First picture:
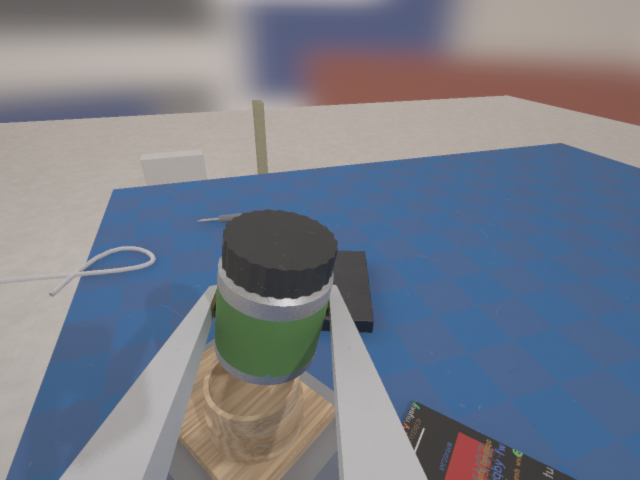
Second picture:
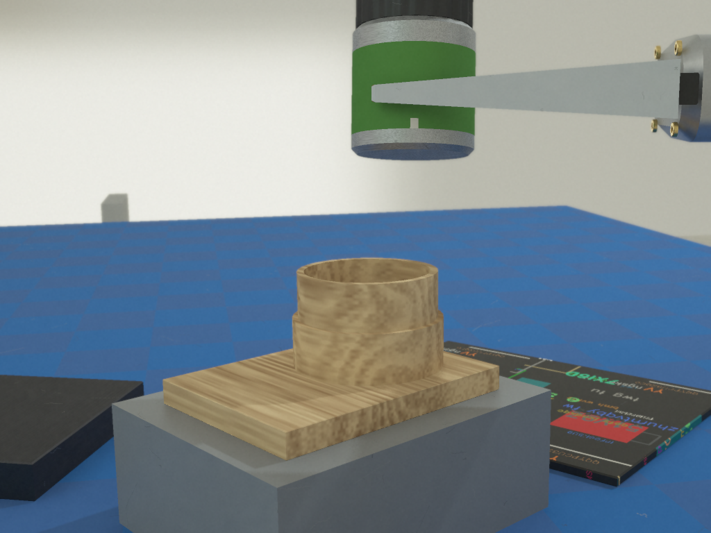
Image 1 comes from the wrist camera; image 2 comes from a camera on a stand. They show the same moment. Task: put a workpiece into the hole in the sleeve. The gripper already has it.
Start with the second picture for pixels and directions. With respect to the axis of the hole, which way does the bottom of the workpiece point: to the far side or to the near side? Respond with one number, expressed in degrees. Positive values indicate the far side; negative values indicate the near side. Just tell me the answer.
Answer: -10
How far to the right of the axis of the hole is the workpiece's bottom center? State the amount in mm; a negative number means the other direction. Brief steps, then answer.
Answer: Bottom at [412, 155], hole at [367, 270]
Gap along the axis ≈ 39.9 mm
Pushed straight in, it lands at [412, 264]
Its miss has a component of 45.4 px right
Scale that way ≈ 2.77 px/mm
Offset = 45.4 / 2.77 = 16.4 mm
=> 16.4
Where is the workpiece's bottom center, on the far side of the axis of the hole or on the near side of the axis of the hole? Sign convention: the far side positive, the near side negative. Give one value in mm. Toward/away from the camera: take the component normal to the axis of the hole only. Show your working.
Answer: The second picture: bottom at [412, 155], hole at [367, 270]
The first picture: bottom at [265, 345], hole at [252, 377]
Let g be the gap along the axis, d the offset away from the second picture's camera, and s the offset to the right in the second picture
s ≈ 16.4 mm
In the second picture it looks 41.0 mm out along the axis: 0.98 g + 0.19 d = 41.0
In the first picture it looks 7.5 mm across the axis (right is positive): 0.99 d - 0.14 s = 7.5
Solving: g = 39.9 mm, d = 9.9 mm
=> 9.9
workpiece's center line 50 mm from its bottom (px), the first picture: [279, 252]
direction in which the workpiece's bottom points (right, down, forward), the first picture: [-0.18, 0.85, 0.50]
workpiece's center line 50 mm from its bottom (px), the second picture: [414, 15]
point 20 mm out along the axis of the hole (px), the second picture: [366, 214]
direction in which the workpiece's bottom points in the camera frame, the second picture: [-0.01, 1.00, 0.02]
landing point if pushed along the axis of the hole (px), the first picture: [270, 402]
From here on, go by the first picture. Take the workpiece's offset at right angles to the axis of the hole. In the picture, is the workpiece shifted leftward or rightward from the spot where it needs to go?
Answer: It's shifted rightward.
